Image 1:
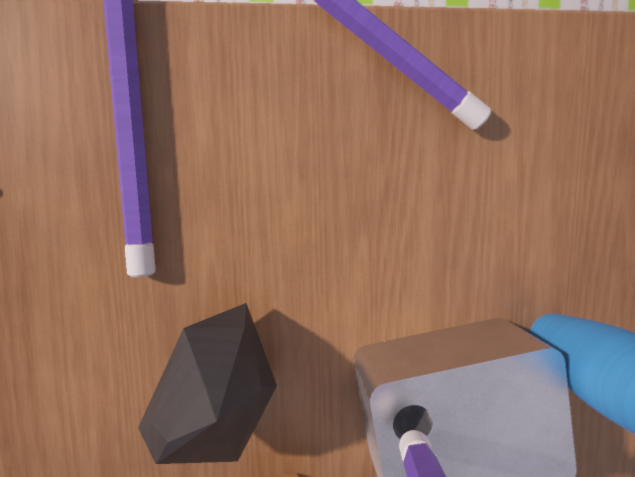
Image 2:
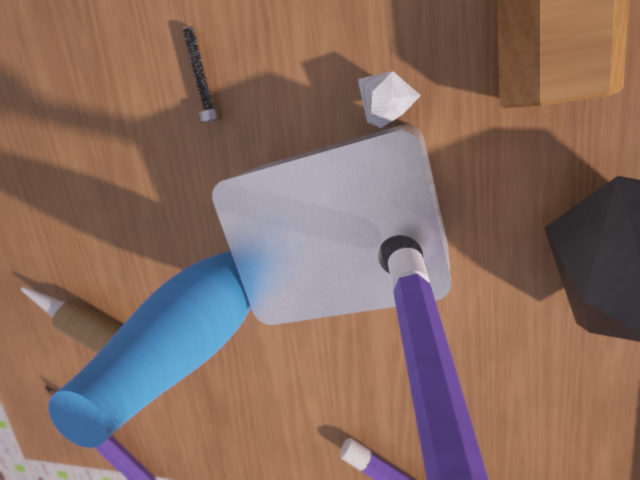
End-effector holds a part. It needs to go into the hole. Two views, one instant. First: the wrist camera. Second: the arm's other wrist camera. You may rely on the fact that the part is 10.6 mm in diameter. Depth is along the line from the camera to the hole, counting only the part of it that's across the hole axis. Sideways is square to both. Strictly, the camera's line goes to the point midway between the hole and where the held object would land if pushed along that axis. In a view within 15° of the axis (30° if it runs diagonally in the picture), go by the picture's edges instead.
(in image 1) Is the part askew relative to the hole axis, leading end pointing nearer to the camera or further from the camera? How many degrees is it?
Further, 20°
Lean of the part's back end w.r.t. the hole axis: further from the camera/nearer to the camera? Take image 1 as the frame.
Nearer
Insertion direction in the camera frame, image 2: [0.25, -0.31, 0.92]
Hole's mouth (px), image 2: [400, 256]
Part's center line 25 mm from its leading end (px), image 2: [418, 317]
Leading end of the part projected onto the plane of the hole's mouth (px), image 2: [406, 249]
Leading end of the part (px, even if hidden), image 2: [405, 260]
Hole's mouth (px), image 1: [412, 424]
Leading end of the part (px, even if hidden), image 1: [414, 445]
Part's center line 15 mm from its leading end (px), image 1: [420, 461]
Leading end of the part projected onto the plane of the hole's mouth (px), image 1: [406, 430]
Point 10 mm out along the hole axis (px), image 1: [421, 440]
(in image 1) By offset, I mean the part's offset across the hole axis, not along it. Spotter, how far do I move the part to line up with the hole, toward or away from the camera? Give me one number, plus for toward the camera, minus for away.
+1 mm
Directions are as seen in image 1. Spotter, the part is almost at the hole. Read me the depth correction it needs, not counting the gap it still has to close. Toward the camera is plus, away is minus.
+1 mm
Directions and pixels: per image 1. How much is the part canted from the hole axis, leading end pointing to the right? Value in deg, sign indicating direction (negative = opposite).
2
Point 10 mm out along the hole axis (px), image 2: [397, 267]
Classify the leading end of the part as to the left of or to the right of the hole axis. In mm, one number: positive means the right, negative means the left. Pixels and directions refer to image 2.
2
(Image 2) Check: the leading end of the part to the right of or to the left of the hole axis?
Right
